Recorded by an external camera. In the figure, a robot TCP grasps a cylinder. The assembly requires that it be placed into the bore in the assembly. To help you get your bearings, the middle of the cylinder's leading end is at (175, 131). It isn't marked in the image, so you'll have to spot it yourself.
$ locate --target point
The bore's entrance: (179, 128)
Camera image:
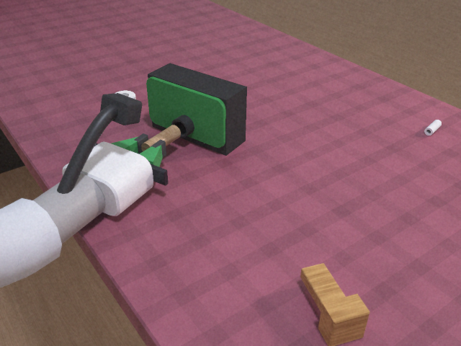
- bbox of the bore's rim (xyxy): [173, 122, 185, 135]
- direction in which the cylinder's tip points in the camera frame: [0.57, -0.47, 0.67]
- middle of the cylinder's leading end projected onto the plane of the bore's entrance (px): (179, 128)
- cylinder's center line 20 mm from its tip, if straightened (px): (164, 138)
